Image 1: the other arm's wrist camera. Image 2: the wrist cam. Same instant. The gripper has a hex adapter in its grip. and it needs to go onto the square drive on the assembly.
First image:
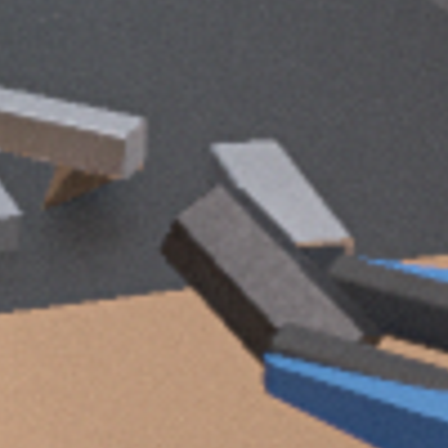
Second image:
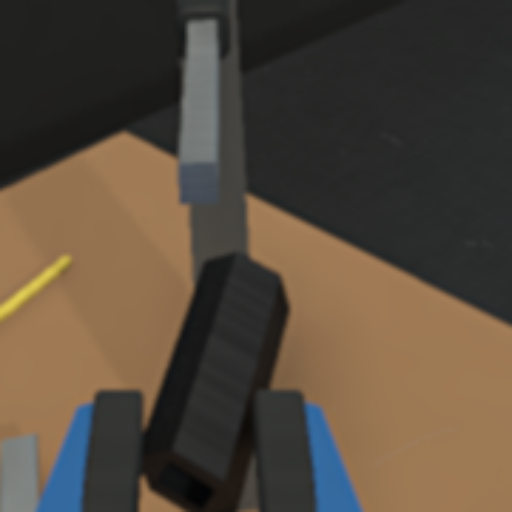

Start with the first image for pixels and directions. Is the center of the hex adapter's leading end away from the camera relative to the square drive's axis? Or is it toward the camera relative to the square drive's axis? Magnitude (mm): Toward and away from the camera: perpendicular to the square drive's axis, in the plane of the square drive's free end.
Away, 11.6 mm

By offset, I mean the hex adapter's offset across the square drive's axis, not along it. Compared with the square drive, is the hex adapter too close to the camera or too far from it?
Too far

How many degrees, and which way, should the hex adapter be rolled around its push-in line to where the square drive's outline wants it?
24° counterclockwise.

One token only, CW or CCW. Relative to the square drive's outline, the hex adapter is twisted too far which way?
CW

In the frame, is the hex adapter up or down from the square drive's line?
It's down from the line in the frame.

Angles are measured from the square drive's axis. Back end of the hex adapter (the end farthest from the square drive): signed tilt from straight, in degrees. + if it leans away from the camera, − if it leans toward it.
-7°

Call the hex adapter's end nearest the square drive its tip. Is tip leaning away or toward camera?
away

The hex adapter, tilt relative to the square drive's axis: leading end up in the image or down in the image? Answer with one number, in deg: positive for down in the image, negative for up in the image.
-31

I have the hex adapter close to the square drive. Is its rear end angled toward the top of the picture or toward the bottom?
Bottom
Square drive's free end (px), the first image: (134, 149)
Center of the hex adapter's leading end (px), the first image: (199, 218)
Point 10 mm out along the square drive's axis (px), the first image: (208, 166)
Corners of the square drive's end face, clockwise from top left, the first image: (125, 136), (146, 117), (144, 162), (123, 181)
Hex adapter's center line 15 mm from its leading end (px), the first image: (276, 300)
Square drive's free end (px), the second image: (198, 183)
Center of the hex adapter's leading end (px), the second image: (247, 282)
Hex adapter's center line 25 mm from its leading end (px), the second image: (190, 471)
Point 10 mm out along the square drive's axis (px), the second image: (197, 219)
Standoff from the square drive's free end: 6.5 mm
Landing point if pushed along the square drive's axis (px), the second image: (246, 255)
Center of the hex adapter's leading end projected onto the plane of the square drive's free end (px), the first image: (153, 207)
